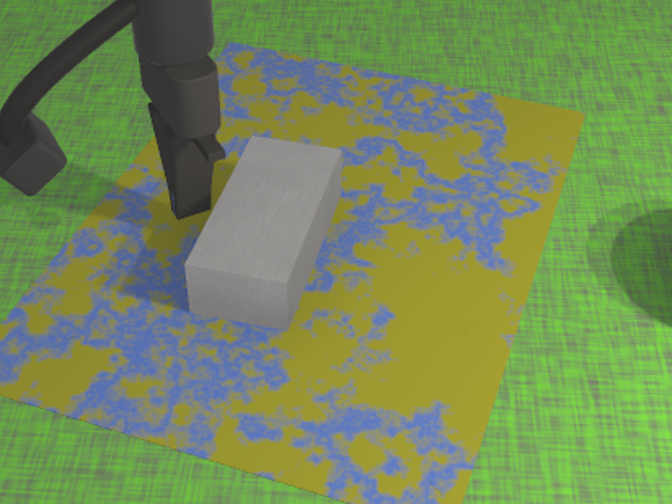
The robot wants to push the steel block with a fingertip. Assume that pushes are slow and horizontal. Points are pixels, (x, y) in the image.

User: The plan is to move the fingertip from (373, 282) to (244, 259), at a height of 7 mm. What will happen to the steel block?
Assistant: It slides, and turns clockwise by about 40° (seen from above).

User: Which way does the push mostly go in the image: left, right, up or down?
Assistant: left
